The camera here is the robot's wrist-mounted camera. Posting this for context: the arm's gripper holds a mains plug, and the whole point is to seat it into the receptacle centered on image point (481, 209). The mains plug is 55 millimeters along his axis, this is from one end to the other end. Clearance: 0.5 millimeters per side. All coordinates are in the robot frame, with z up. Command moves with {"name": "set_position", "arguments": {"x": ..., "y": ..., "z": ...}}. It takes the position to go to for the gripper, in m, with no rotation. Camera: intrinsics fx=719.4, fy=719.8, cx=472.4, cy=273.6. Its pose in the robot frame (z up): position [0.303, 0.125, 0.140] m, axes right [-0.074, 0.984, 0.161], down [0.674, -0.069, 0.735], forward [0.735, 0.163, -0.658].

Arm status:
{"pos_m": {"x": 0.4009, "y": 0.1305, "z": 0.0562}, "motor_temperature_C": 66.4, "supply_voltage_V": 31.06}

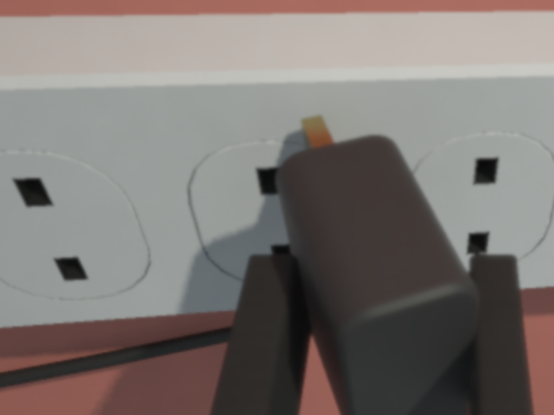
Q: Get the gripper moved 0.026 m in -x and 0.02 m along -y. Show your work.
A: Now at {"x": 0.4009, "y": 0.1305, "z": 0.0562}
Move by {"x": -0.0260, "y": -0.0200, "z": 0.0000}
x: 0.4009 - 0.0260 = 0.3749
y: 0.1305 - 0.0200 = 0.1105
z: 0.0562 + 0.0000 = 0.0562
Answer: {"name": "set_position", "arguments": {"x": 0.3749, "y": 0.1105, "z": 0.0562}}
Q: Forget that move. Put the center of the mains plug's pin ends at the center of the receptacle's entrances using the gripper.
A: {"name": "set_position", "arguments": {"x": 0.4156, "y": 0.1656, "z": 0.0540}}
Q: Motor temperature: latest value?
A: 66.4 C
